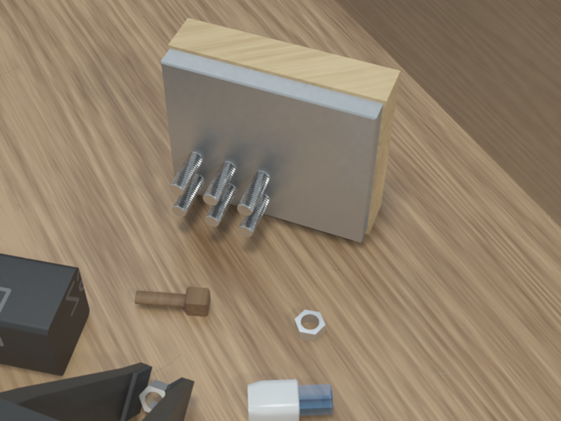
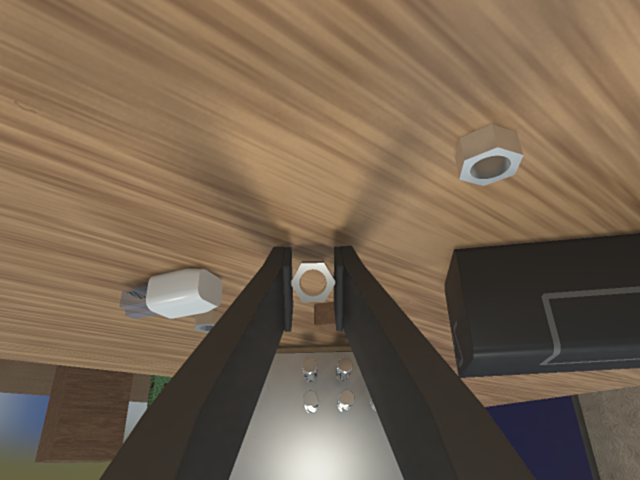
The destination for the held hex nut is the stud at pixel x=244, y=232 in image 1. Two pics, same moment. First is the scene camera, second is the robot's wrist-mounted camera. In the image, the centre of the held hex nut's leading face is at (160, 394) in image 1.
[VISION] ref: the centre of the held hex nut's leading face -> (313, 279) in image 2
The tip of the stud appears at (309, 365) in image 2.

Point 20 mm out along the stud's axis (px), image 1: (229, 261)
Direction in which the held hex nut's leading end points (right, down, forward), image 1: [0.28, -0.26, 0.93]
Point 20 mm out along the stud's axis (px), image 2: (309, 356)
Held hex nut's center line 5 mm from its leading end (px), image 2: (313, 281)
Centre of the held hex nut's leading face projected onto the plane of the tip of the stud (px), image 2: (314, 347)
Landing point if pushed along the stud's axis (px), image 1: (240, 242)

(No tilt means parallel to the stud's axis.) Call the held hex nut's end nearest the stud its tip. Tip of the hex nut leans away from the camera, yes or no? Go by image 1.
Yes

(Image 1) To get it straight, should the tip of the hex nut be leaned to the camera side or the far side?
Lean it 30.9° to the camera side.

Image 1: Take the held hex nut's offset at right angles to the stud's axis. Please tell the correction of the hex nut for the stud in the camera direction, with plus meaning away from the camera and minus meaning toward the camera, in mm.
-10 mm

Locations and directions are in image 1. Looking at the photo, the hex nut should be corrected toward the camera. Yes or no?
Yes
